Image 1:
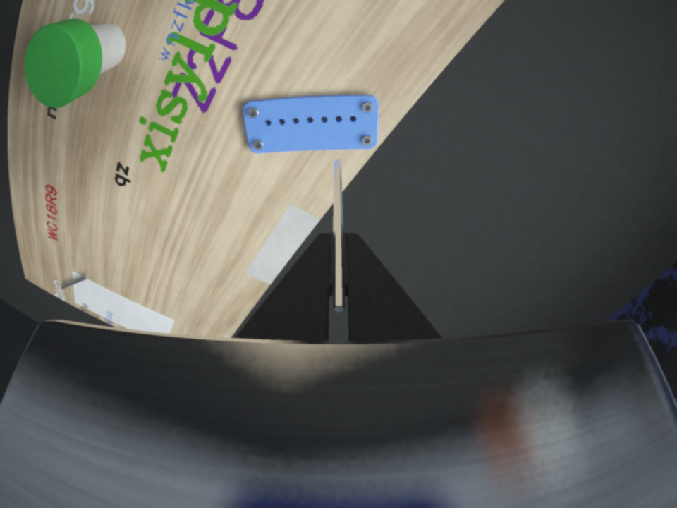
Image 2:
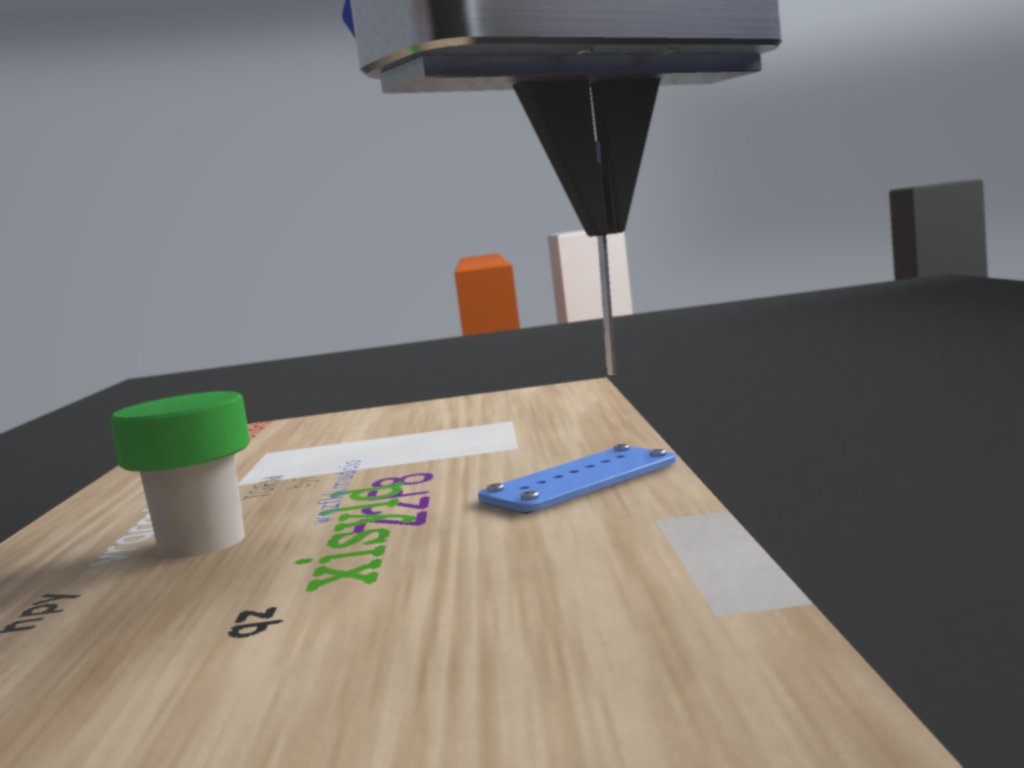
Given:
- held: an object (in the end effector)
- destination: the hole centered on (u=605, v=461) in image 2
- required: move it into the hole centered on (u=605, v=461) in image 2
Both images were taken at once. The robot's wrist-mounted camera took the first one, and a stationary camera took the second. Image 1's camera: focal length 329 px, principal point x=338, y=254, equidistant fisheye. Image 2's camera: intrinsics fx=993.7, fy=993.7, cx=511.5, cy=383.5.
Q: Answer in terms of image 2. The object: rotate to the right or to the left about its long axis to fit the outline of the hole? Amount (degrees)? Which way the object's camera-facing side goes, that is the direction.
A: Hard to tell from this view: somewhere between 21.0 degrees left and 17.0 degrees right. A closer look or another angle would help.
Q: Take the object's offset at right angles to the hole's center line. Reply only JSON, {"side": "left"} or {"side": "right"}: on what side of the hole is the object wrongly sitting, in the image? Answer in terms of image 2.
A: {"side": "right"}
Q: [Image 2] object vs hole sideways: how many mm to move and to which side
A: 5.3 mm, left
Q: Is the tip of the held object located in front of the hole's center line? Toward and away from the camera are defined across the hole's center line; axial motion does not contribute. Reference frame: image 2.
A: yes
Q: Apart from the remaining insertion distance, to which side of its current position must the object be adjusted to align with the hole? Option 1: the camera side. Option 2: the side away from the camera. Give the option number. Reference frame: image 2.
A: 2
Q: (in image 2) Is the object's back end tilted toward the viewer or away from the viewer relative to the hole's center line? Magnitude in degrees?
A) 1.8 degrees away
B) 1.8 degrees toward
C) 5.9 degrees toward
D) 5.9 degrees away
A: B
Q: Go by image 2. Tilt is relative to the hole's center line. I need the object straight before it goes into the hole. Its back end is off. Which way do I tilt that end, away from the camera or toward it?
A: Away from the camera.
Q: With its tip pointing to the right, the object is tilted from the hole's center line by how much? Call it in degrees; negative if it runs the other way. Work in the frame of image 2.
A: -2.0
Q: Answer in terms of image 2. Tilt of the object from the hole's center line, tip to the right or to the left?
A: left
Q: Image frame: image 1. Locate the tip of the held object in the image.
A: x=337, y=162
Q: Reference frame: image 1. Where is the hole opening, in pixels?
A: x=338, y=119
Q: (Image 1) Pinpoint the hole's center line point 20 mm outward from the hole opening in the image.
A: x=338, y=133
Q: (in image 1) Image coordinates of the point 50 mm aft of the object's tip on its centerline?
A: x=338, y=244
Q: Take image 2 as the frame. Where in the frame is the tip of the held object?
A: x=611, y=374
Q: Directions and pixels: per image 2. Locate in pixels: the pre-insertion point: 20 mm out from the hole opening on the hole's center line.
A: x=598, y=403
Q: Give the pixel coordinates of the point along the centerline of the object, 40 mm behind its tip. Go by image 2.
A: x=602, y=250
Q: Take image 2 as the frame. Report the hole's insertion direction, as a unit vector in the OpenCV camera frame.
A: [0.12, 0.98, 0.16]
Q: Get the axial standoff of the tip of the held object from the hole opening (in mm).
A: 30.3 mm
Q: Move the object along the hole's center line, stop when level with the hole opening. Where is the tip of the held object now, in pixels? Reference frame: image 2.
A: x=621, y=464
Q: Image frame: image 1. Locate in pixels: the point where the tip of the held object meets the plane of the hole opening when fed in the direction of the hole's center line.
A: x=337, y=135
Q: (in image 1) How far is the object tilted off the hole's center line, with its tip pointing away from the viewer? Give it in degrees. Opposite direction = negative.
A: -2.7
